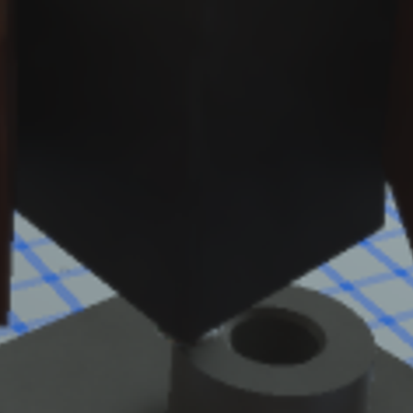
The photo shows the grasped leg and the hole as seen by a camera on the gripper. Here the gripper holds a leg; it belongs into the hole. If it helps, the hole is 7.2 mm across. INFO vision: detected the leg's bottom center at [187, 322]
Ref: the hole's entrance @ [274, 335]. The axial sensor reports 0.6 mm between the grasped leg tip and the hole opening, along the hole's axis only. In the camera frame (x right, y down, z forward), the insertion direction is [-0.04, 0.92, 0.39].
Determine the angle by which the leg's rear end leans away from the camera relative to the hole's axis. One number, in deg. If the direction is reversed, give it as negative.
-9
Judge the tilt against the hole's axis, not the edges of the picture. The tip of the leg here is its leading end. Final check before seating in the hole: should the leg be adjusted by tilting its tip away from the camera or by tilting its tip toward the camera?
It should be adjusted by tilting its tip 9° toward the camera.
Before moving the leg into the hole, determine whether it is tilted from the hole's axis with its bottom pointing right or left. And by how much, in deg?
right, 1°
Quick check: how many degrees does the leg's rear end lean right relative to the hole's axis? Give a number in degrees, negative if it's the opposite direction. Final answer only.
-1
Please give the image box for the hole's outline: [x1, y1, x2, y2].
[229, 310, 318, 361]
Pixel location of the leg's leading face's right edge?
[223, 325]
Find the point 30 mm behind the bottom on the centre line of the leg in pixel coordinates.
[203, 8]
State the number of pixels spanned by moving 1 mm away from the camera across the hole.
6.9
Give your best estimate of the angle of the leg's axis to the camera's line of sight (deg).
48°
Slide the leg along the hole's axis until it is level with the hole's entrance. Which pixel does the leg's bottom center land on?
[187, 328]
